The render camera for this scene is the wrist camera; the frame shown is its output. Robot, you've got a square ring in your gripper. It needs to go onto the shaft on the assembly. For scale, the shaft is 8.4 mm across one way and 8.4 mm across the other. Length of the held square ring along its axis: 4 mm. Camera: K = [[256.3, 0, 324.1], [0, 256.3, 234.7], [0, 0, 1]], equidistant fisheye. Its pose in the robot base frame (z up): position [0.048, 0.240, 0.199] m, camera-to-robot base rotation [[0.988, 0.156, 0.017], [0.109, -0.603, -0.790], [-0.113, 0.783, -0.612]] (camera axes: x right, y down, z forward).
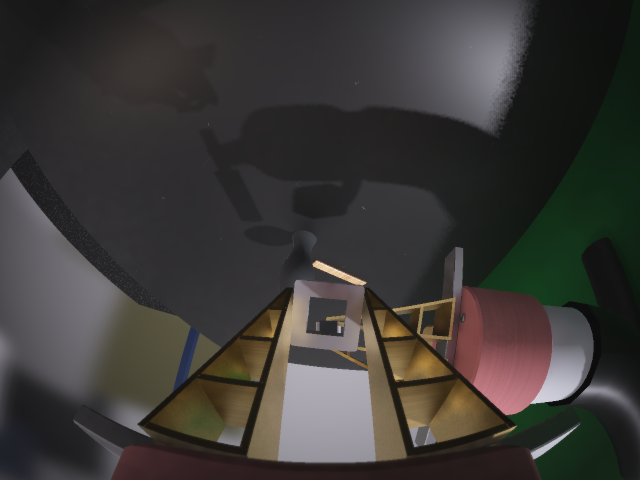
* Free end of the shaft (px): (328, 329)
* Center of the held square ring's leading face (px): (326, 314)
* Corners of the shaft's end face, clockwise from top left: (319, 320), (337, 320), (337, 338), (319, 338)
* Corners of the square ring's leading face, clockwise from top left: (296, 278), (363, 284), (355, 347), (291, 341)
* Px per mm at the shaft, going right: 2.2
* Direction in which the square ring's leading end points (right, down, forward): [0.03, 0.08, 1.00]
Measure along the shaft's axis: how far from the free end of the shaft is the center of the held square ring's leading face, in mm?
Hard to tell when looking along the axis: about 22 to 36 mm. A look from the side would settle it.
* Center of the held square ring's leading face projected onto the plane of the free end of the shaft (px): (326, 320)
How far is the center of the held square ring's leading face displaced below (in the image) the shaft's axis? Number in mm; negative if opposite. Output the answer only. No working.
-4
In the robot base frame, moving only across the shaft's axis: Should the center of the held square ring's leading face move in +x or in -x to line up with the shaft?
+x
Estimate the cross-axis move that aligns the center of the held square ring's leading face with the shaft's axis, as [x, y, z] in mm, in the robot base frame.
[1.2, -0.8, 3.9]
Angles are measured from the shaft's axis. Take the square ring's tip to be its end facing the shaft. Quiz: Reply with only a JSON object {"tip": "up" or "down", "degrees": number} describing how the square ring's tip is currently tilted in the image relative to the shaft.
{"tip": "up", "degrees": 20}
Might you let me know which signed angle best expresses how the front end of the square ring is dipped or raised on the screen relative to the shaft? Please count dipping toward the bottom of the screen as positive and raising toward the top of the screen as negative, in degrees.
-20°
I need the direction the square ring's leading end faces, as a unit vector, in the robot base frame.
[0.06, -0.83, -0.55]
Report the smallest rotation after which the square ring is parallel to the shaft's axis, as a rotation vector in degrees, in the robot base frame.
[-20, -2, 1]
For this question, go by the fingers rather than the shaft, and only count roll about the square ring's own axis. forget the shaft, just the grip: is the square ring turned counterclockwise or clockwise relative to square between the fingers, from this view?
clockwise
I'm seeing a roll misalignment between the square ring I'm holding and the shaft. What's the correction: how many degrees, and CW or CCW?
6° CCW
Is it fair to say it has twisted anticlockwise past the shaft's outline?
No
